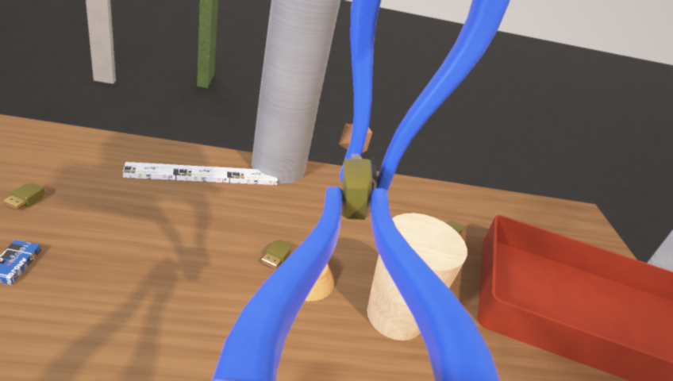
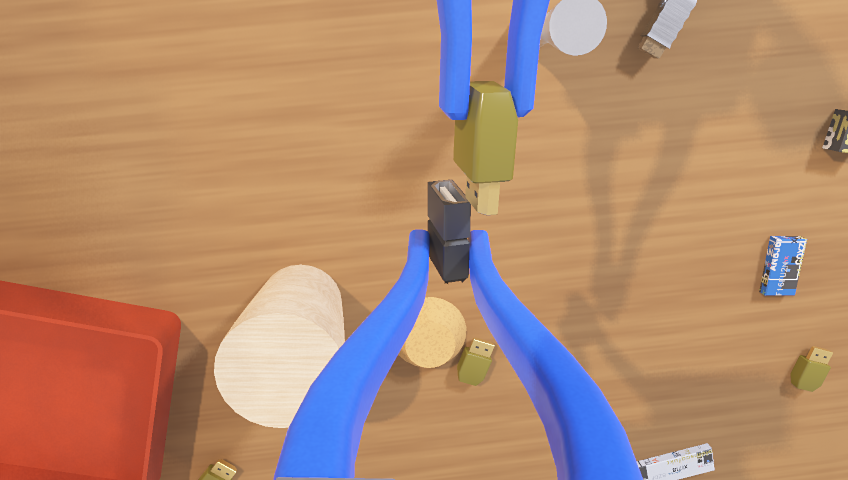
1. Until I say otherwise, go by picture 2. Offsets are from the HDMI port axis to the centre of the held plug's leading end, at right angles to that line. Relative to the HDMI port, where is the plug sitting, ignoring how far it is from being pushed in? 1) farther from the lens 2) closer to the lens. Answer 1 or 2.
2
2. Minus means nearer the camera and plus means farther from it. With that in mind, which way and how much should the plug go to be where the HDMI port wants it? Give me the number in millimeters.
+9 mm
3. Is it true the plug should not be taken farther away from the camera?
No
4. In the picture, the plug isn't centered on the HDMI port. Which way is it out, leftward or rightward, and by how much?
Rightward, 8 mm
